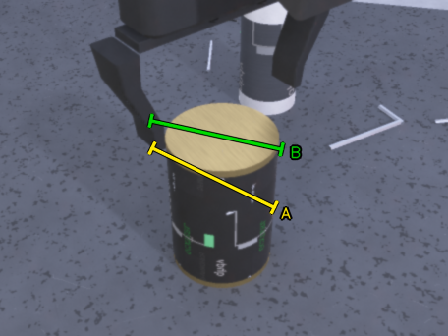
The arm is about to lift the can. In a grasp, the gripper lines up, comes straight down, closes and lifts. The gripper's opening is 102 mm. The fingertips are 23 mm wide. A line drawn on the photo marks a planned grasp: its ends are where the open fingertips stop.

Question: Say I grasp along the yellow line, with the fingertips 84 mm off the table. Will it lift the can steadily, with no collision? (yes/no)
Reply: yes
